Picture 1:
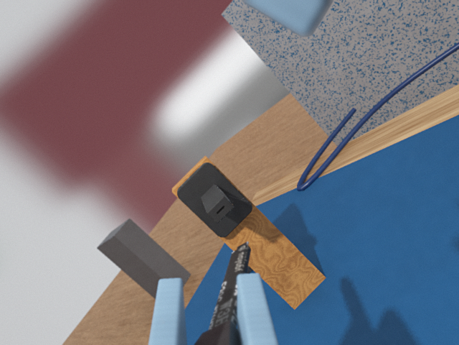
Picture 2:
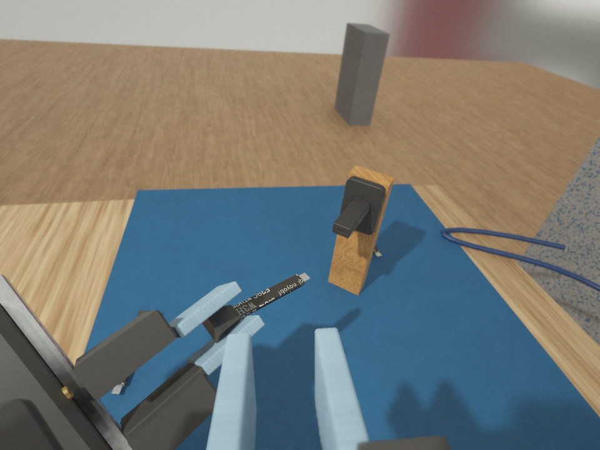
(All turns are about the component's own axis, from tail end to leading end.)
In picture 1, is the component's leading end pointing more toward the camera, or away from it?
away
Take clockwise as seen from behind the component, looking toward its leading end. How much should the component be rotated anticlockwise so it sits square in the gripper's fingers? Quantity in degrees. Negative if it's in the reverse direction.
-32
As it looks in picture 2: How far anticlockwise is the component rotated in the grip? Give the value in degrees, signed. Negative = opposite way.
32
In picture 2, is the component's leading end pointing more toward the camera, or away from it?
away
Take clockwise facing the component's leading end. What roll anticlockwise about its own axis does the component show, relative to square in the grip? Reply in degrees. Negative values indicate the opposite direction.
-32
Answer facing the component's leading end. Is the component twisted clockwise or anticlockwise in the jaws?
clockwise
